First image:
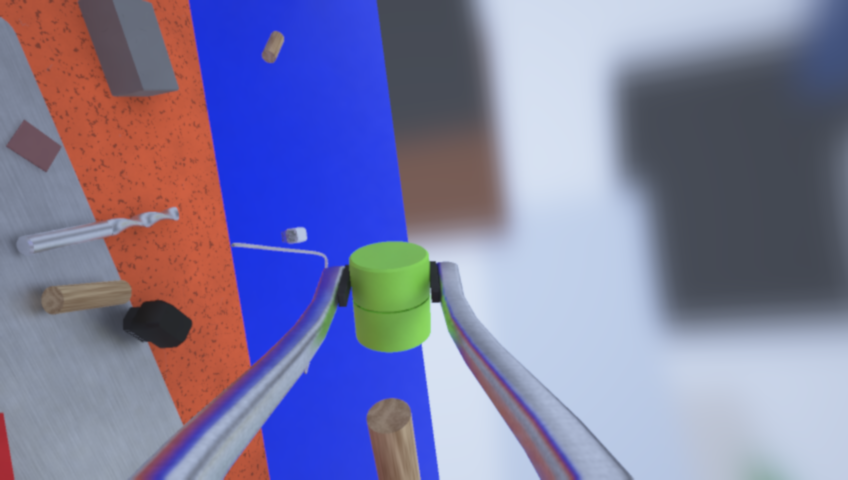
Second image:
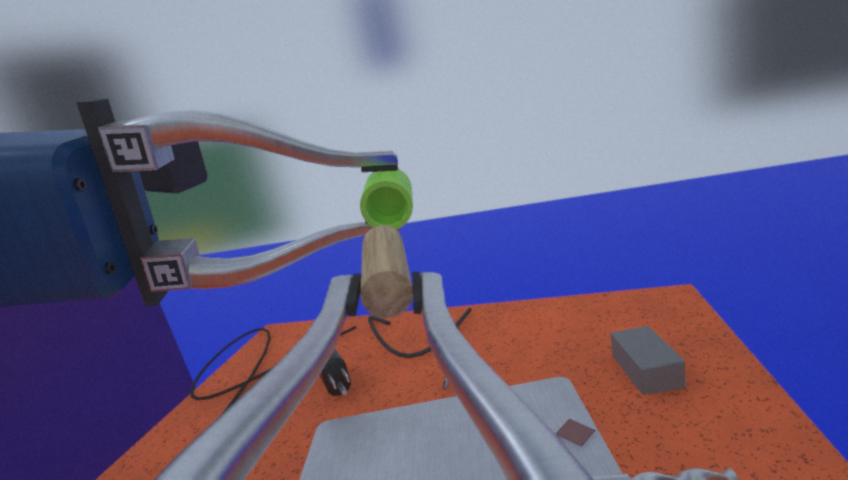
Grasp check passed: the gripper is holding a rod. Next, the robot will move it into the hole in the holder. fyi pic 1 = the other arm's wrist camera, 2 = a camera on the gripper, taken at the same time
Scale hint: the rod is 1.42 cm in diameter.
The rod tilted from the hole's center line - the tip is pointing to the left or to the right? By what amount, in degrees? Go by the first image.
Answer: Left, 4 deg
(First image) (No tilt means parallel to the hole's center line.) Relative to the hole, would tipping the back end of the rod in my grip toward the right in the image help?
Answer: No
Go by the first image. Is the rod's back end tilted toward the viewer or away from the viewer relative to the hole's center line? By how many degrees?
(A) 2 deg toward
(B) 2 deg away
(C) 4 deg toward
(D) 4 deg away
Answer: D
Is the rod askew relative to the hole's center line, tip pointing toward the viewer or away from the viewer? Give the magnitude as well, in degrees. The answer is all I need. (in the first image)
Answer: Toward, 4 deg
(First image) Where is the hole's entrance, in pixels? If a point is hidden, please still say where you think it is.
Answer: (393, 330)
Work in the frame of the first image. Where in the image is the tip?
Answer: (388, 415)
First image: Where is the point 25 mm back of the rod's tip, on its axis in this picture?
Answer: (398, 469)
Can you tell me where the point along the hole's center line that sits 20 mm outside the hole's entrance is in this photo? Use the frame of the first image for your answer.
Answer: (397, 386)
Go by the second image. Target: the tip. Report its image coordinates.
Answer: (382, 244)
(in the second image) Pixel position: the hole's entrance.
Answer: (386, 206)
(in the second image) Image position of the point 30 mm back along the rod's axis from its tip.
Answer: (386, 281)
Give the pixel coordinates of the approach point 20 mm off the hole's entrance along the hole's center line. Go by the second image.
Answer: (384, 224)
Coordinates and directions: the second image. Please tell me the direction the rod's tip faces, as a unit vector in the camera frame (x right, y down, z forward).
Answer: [-0.12, -0.35, 0.93]
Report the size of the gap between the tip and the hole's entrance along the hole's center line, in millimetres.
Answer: 30.5 mm
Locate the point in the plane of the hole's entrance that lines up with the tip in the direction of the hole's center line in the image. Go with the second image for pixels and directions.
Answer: (386, 213)
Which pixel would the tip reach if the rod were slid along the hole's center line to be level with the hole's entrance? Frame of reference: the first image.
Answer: (382, 331)
